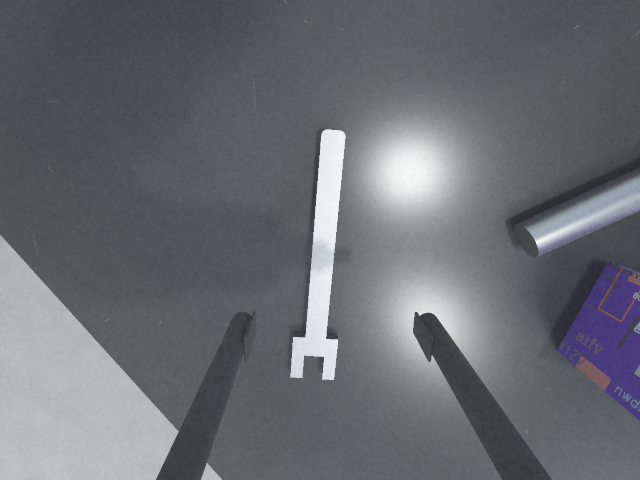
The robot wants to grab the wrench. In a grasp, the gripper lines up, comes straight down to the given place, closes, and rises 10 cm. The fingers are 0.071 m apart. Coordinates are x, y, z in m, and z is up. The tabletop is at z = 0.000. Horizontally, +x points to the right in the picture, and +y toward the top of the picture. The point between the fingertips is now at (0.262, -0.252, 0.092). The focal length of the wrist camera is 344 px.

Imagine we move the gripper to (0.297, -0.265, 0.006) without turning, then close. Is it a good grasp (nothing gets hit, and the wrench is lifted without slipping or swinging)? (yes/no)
no
